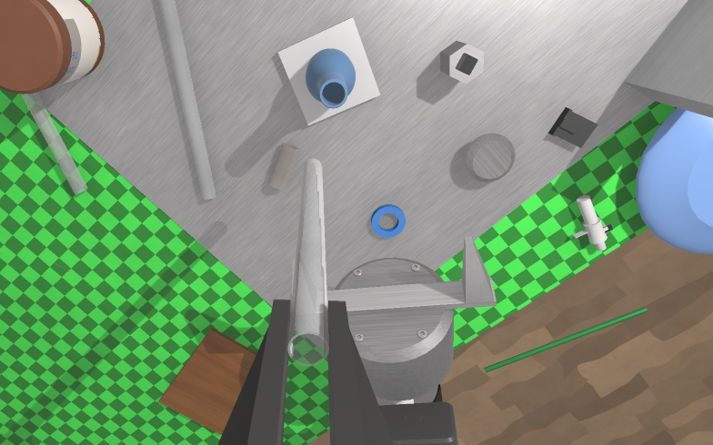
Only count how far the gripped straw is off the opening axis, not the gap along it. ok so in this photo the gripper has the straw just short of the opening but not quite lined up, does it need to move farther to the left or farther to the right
farther to the right

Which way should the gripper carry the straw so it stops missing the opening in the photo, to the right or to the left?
It should carry it to the right.

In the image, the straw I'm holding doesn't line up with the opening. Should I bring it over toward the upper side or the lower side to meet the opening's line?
upper

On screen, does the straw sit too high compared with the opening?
No
